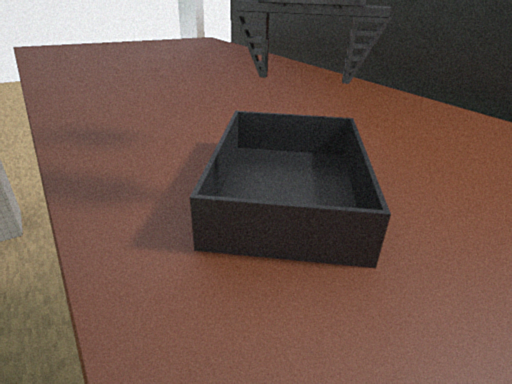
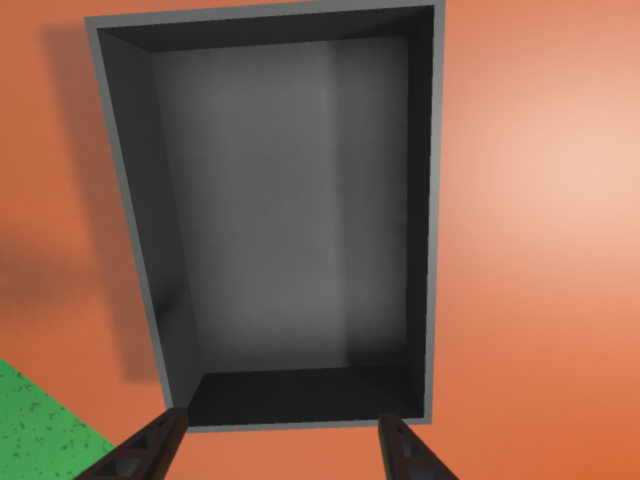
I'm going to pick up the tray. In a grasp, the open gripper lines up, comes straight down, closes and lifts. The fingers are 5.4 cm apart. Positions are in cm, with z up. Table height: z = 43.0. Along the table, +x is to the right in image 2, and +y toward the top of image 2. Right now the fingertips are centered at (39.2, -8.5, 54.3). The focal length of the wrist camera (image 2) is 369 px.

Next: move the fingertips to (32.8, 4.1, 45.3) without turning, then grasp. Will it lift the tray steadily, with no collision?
No
